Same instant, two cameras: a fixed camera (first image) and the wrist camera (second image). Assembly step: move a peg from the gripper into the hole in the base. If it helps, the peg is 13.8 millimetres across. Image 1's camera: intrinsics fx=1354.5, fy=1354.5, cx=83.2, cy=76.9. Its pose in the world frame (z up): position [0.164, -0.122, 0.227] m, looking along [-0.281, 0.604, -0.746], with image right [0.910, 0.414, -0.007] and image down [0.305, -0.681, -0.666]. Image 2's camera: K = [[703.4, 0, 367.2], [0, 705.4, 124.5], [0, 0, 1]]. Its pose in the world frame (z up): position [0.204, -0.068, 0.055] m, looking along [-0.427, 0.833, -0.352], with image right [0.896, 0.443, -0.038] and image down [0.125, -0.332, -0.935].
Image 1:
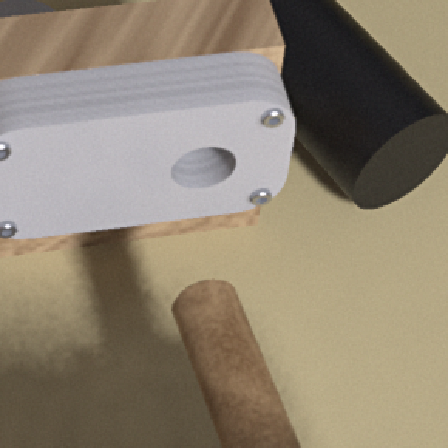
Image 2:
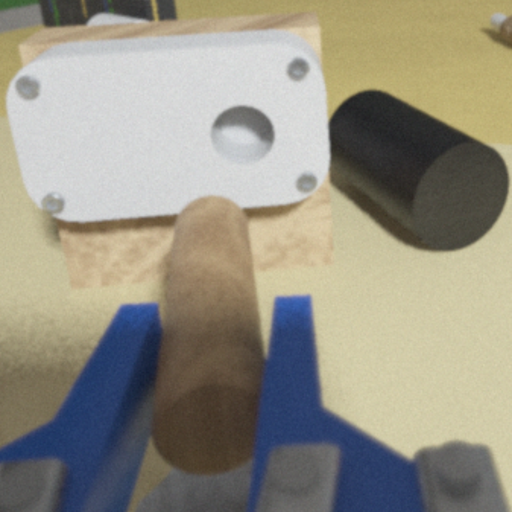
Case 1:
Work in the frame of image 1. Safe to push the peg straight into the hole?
Not yet. Swing the peg's back end 7 deg left and 3 deg away from the camera, pivoting on its tip. Move the peg 6.9 mm right and 6.8 mm toward the camera. Then push it straight in.
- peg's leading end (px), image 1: (202, 298)
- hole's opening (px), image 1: (203, 168)
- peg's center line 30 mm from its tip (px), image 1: (251, 422)
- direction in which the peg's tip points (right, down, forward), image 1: [-0.25, -0.67, 0.70]
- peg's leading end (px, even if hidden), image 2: (211, 227)
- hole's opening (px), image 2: (243, 135)
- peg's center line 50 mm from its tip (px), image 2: (212, 388)
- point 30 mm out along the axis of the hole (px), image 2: (235, 194)
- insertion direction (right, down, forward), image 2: [-0.12, -0.35, 0.93]
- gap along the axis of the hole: 27.0 mm
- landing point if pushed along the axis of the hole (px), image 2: (222, 170)
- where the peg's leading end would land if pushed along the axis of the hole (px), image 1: (177, 193)
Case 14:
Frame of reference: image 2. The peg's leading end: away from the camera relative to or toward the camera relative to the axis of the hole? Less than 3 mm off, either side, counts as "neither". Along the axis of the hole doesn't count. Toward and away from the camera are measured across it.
away
